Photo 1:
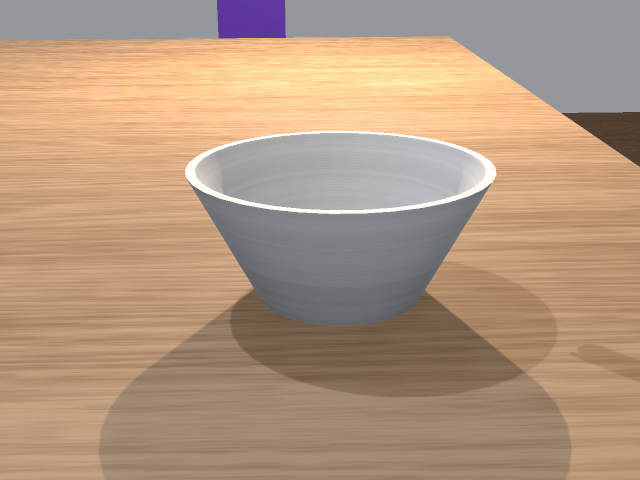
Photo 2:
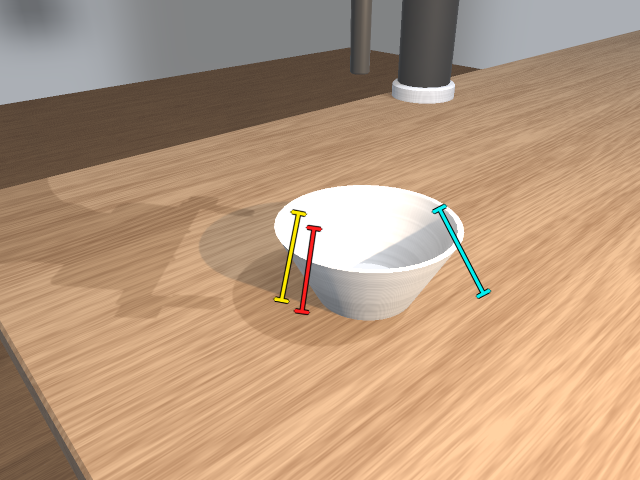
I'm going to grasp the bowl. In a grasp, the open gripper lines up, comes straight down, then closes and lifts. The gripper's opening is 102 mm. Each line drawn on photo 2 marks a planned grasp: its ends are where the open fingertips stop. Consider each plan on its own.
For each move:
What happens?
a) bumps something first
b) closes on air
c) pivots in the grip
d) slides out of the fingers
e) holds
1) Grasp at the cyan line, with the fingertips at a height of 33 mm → d
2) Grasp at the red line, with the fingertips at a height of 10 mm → a
